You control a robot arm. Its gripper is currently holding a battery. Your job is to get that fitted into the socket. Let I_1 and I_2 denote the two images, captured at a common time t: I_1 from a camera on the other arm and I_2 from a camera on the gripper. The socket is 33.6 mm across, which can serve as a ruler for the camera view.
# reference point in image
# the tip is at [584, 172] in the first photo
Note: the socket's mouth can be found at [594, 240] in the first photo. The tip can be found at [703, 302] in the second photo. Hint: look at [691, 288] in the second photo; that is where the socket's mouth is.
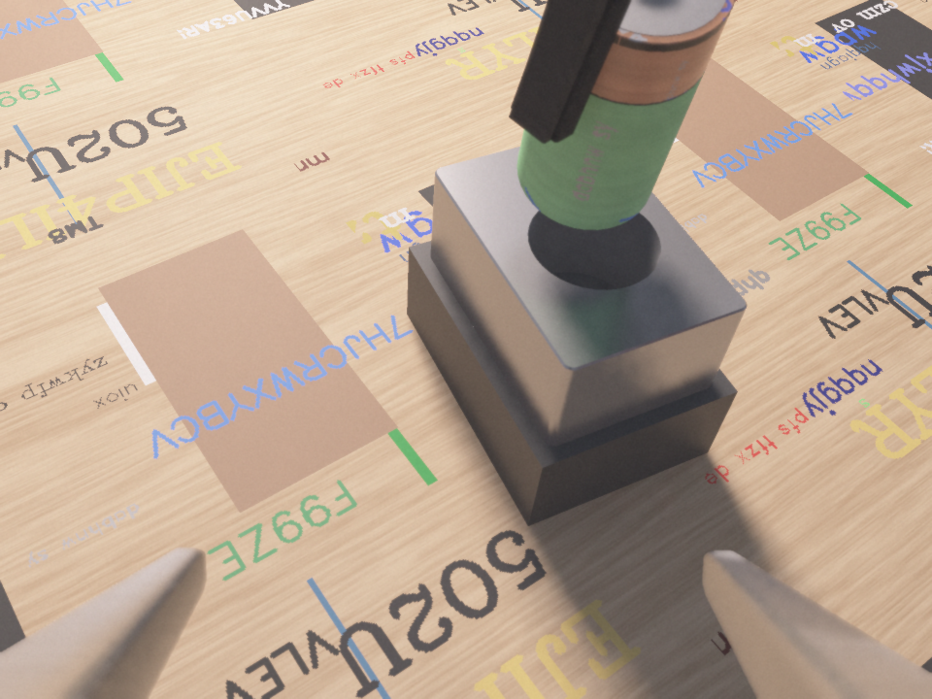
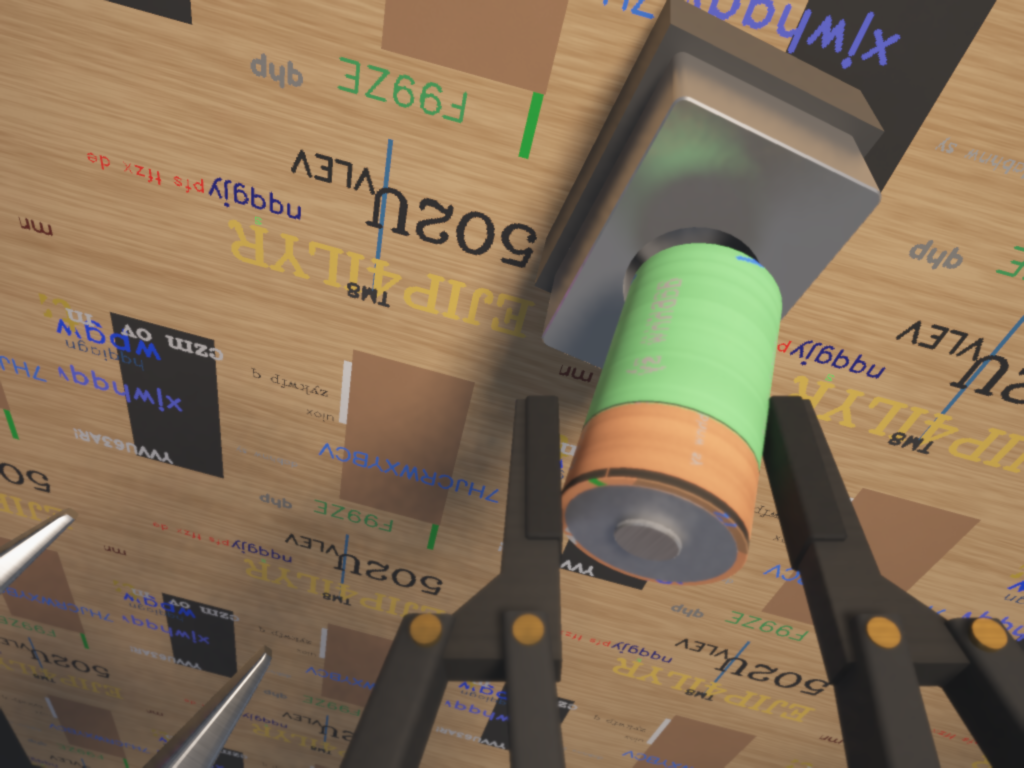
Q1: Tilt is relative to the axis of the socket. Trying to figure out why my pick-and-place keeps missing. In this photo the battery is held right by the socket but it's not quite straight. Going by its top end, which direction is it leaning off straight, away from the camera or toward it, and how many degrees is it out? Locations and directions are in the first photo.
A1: Toward the camera, 12.8°
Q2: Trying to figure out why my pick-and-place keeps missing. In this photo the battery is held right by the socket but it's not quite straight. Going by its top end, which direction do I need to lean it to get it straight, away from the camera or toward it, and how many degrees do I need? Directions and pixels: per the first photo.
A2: Away from the camera, 12.8°
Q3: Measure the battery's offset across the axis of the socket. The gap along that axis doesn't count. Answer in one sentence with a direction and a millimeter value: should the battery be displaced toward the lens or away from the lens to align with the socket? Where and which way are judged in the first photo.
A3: It should be displaced 4.4 mm toward the lens.
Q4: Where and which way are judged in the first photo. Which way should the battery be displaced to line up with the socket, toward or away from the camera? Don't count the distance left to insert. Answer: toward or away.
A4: toward
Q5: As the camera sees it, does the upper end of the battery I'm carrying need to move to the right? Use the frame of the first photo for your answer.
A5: No
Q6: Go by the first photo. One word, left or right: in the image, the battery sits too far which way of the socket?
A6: left
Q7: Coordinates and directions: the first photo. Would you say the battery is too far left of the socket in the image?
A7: Yes
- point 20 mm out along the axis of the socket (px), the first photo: [609, 179]
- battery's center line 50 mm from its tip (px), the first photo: [634, 18]
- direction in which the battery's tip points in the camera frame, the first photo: [-0.08, 0.43, 0.90]
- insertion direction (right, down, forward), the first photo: [-0.07, 0.62, 0.78]
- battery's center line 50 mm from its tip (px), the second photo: [660, 485]
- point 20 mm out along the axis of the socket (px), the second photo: [694, 336]
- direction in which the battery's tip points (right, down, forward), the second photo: [0.31, -0.73, 0.61]
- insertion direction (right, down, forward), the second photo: [0.16, -0.64, 0.75]
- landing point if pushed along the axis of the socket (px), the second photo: [700, 263]
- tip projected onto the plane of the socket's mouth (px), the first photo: [574, 223]
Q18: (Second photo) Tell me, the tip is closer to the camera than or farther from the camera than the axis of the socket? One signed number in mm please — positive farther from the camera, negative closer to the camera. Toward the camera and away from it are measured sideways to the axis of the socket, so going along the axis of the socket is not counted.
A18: -6.9
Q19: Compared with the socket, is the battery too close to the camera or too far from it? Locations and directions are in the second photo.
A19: Too close
